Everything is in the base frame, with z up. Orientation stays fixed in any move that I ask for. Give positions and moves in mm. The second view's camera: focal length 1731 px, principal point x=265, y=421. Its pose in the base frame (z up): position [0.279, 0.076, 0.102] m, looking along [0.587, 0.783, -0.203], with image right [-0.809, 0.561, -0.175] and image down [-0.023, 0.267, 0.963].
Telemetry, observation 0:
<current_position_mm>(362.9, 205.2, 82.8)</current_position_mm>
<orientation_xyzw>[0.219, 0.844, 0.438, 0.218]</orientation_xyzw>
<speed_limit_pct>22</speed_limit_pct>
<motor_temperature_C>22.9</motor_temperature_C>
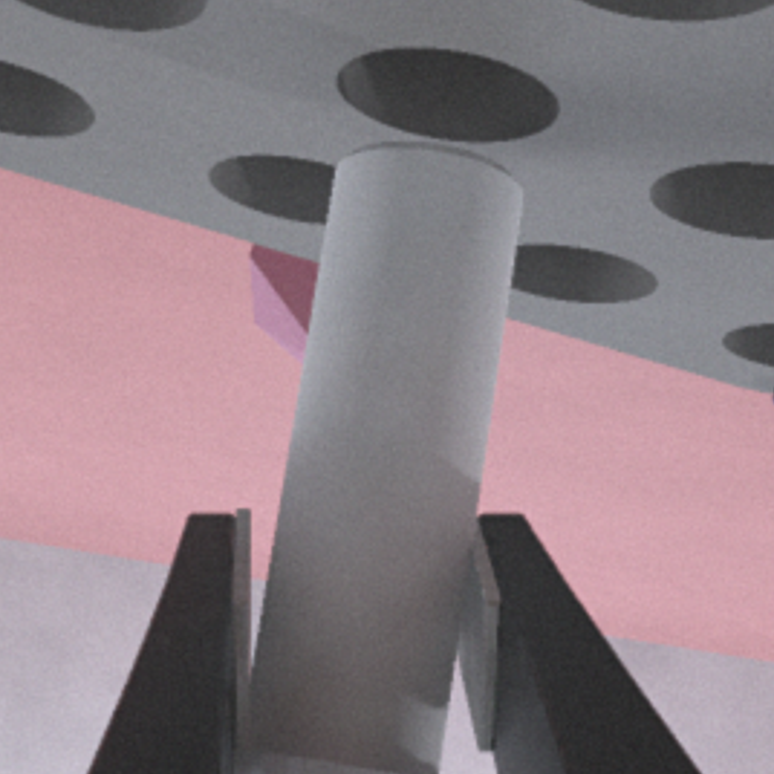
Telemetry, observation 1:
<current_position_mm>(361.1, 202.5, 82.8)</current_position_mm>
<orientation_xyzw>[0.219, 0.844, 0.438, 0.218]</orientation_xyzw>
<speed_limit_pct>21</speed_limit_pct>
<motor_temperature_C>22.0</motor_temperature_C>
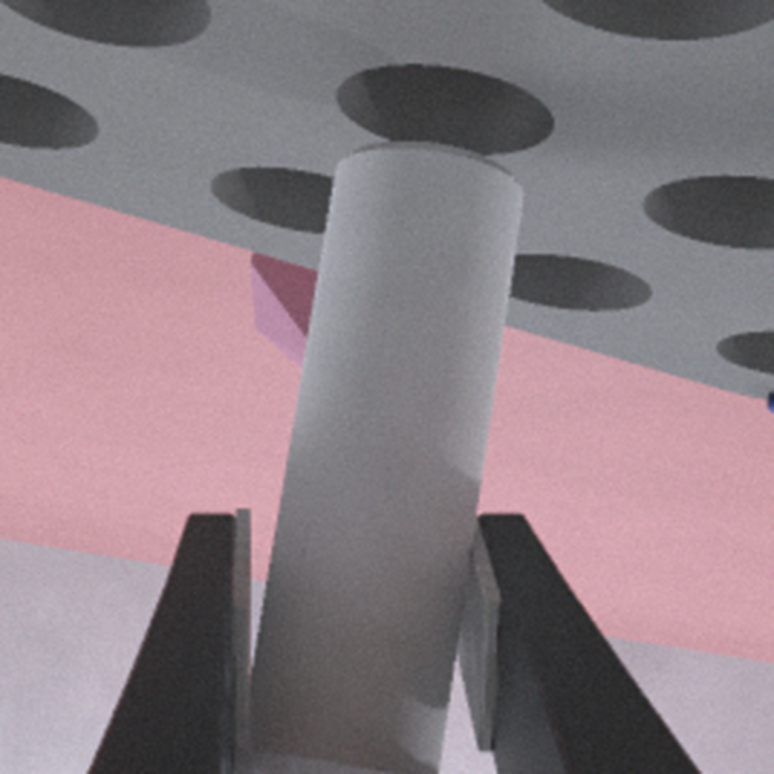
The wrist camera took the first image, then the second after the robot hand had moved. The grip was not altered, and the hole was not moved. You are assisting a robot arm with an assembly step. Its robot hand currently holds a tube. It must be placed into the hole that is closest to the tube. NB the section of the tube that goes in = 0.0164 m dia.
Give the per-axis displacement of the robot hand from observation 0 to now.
(-1.8, -2.7, 0.0)
